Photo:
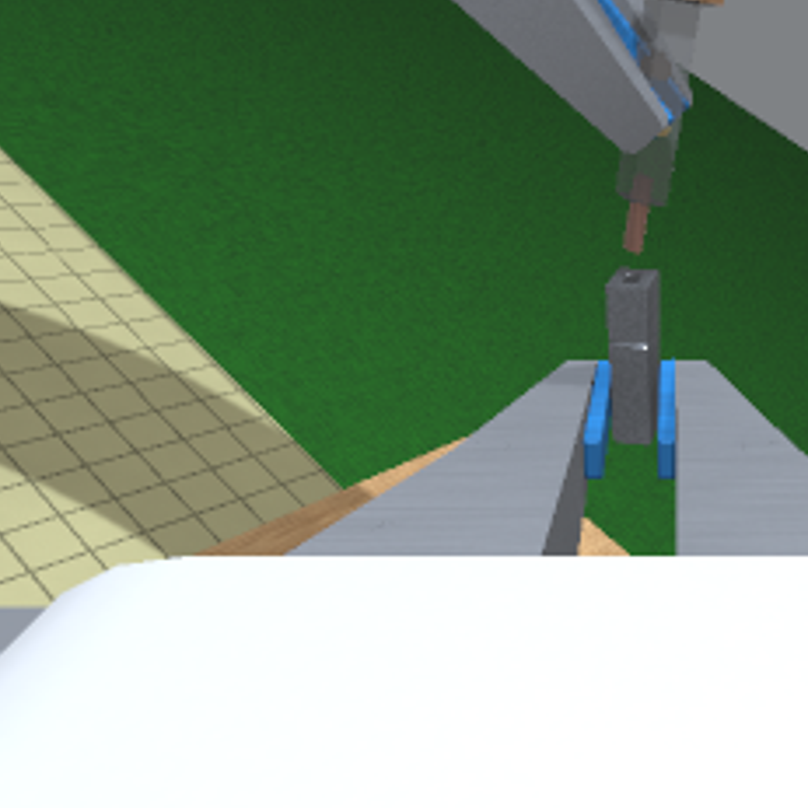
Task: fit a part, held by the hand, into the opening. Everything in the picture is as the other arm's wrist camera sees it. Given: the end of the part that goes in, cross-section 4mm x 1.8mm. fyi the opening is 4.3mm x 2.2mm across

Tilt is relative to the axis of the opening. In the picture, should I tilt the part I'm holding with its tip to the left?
No

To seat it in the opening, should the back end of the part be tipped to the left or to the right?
left

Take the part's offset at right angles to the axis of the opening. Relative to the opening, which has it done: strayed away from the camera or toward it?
away

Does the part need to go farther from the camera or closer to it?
Closer to the camera, by 2.8 mm.

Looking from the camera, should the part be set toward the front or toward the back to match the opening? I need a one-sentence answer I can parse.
It should be set toward the front.

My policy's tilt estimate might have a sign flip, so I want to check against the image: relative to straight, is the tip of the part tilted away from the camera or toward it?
The tip is tilted toward the camera.

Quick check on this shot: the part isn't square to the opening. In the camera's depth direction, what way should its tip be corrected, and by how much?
Away from the camera, 6°
